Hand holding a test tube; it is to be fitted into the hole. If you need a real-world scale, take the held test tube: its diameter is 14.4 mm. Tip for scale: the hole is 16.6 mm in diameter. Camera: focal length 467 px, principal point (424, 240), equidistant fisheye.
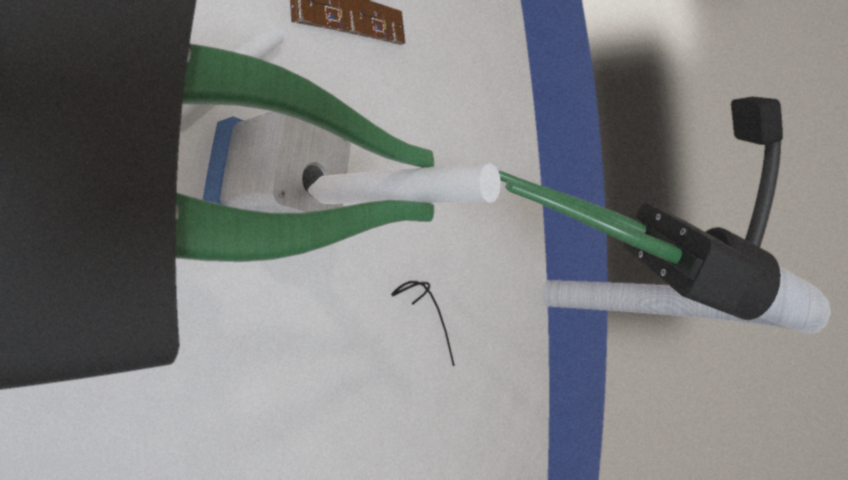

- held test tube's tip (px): (310, 190)
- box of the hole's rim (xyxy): [304, 164, 326, 195]
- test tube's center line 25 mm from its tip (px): (340, 188)
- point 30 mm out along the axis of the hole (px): (356, 174)
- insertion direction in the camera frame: [-0.83, 0.00, 0.56]
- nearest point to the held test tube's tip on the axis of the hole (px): (316, 179)
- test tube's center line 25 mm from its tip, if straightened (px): (344, 187)
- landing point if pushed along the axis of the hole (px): (309, 190)
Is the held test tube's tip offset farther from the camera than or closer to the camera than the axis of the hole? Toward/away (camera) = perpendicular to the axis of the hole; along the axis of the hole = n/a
closer
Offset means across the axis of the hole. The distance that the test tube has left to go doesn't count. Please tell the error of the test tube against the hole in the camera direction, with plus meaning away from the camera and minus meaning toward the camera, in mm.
-5.2 mm
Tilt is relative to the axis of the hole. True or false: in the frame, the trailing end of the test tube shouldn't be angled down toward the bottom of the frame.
True
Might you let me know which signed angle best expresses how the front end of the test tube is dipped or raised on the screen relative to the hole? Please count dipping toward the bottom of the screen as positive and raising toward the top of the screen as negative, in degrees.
-2°
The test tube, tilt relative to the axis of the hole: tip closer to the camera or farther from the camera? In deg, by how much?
7° farther
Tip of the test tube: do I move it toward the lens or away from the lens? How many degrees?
Toward the lens, 7°
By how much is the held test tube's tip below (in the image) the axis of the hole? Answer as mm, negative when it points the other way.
5.4
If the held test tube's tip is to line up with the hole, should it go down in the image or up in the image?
up
